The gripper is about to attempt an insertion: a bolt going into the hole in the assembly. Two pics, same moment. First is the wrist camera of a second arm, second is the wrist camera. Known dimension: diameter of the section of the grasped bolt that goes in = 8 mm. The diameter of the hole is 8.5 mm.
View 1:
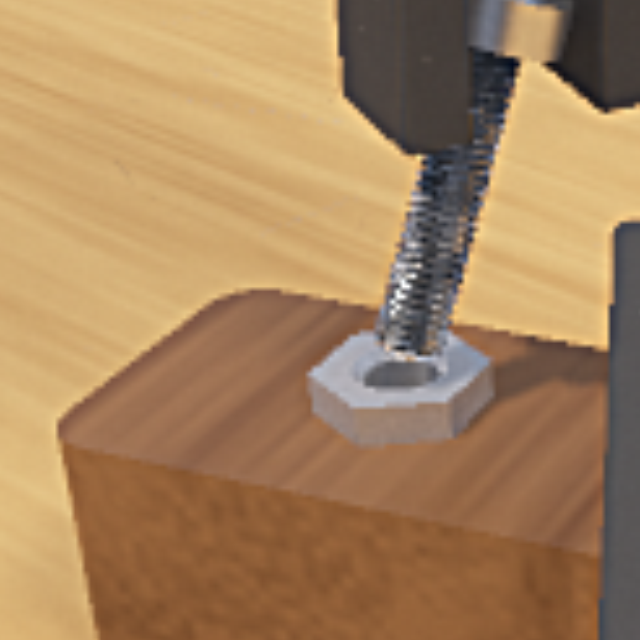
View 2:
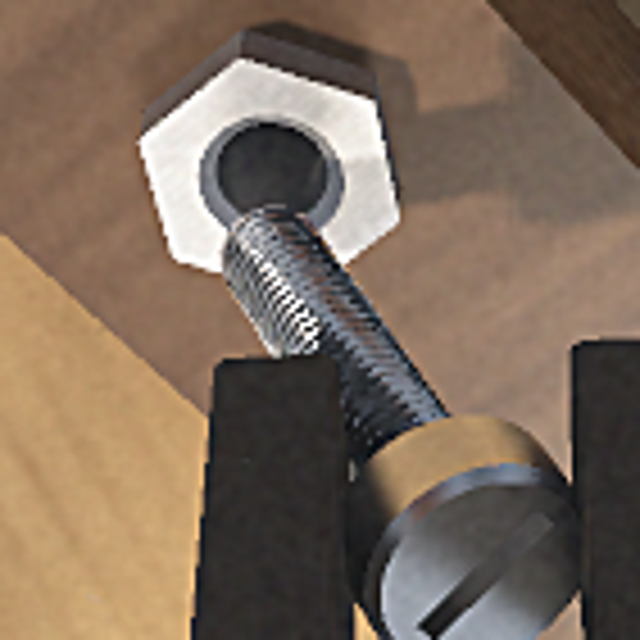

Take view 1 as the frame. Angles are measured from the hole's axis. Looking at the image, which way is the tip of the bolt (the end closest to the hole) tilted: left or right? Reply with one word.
left
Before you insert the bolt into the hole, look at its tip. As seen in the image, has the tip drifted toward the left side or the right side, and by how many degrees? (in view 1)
The left side, 18.9 degrees
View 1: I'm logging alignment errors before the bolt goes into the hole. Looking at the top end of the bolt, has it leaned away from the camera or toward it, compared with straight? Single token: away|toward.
away
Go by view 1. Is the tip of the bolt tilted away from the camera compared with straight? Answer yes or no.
no
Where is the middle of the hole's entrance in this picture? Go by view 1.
(400,366)
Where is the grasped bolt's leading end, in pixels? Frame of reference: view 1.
(407,347)
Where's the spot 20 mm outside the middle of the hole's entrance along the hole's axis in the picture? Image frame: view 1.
(384,208)
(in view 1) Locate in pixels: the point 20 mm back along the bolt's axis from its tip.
(452,181)
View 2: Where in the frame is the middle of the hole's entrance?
(271,181)
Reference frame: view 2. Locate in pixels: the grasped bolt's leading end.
(269,251)
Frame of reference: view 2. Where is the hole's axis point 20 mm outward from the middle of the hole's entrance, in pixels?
(259,319)
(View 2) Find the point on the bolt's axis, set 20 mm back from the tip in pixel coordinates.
(358,386)
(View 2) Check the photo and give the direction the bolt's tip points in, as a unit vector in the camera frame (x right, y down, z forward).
[-0.40, -0.55, 0.73]
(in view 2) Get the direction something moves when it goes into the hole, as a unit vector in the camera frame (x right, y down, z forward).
[-0.07, -0.59, 0.80]
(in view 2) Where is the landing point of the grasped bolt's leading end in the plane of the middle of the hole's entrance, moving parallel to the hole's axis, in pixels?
(271,223)
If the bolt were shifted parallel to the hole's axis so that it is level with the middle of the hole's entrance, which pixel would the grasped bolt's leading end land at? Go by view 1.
(410,380)
